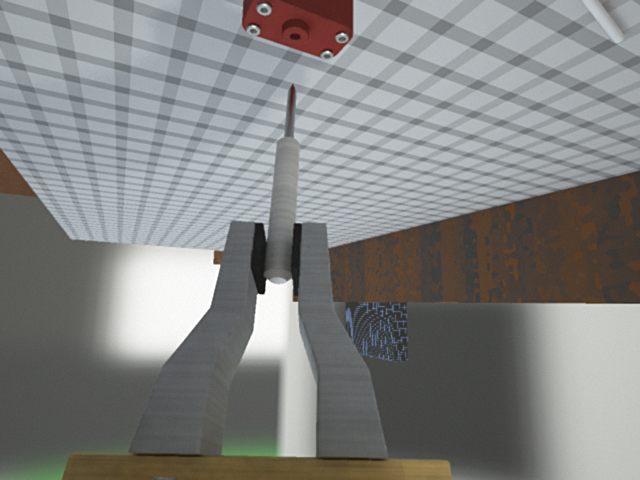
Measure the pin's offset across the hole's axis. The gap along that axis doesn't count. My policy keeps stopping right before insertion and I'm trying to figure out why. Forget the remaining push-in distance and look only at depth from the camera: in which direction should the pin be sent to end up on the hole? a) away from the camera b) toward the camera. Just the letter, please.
b
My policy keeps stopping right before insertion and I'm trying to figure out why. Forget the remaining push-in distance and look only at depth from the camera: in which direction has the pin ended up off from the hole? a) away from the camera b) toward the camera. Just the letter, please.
a
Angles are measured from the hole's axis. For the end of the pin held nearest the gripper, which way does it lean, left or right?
left
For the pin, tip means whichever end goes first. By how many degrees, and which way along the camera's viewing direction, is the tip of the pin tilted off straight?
22° away from the camera
